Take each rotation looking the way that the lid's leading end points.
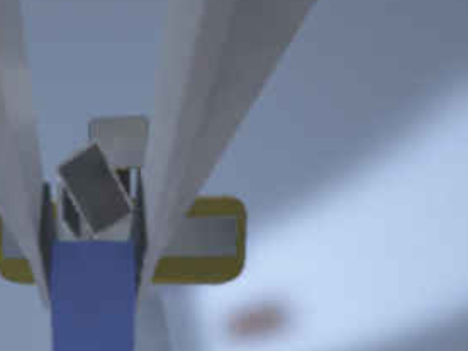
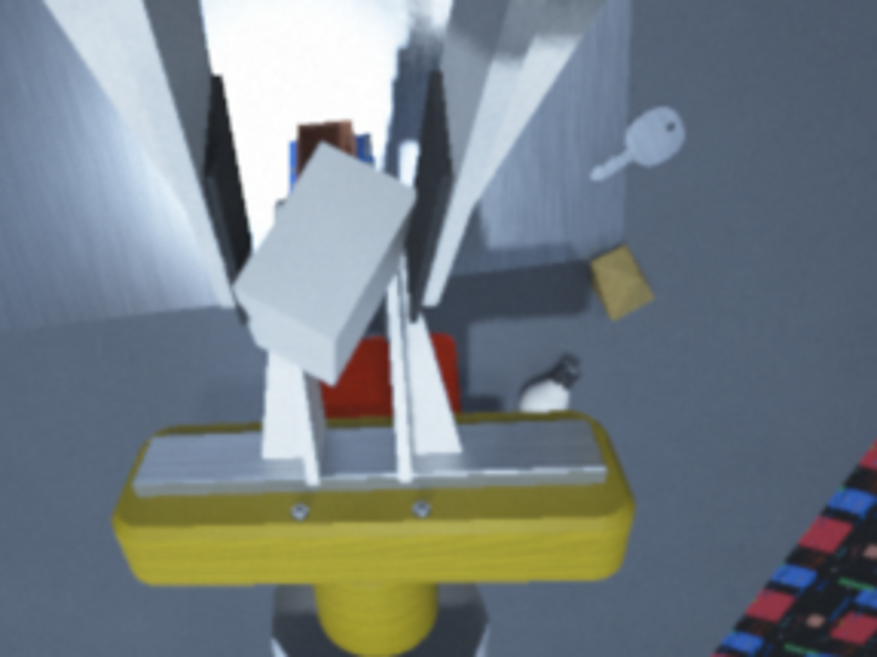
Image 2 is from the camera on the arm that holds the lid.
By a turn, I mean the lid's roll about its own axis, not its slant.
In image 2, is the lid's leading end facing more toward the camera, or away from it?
Away
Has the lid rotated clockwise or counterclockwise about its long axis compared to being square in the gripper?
Clockwise
